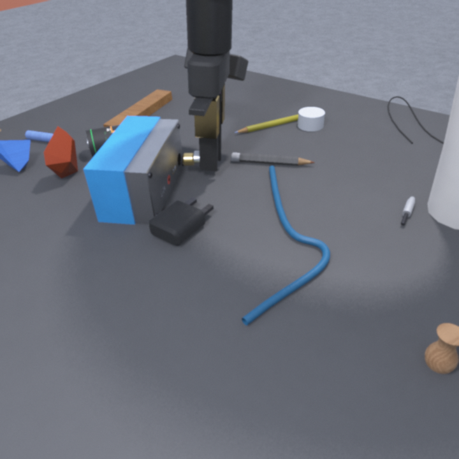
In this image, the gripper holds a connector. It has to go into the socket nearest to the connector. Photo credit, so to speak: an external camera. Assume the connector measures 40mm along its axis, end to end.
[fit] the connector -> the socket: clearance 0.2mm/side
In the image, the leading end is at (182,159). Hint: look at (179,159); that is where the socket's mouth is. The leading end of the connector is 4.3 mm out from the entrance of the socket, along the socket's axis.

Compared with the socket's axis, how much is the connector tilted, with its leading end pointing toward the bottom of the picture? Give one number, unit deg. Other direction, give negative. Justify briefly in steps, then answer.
Leading end at (182,159)
10 mm back along its center line: (191,159)
If it were straight, that would be at (191,159)
The difference has a component of 0.6 px toward the top of the picture
At about 0.88 px/mm, that's 0.6 / 0.88 = 0.7 mm
Its rear end leans asin(0.7 / 10) = 4° that way, so its leading end points toward the bottom of the picture
Answer: +4

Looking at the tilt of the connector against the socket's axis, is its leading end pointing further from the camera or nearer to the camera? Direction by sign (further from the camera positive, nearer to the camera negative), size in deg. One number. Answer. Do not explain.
-7

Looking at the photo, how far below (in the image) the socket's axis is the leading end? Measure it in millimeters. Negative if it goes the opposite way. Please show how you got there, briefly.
Leading end at (182,159), socket at (179,159)
Gap along the axis ≈ 4.3 mm
Pushed straight in, it lands at (179,159)
Its miss has a component of 0.1 px toward the top of the picture
Scale that way ≈ 0.87 px/mm
Offset = 0.1 / 0.87 = 0.1 mm
Answer: -0.1

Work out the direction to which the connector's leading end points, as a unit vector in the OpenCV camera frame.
[-1.00, 0.01, 0.04]

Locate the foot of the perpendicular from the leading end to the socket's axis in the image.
(182,159)
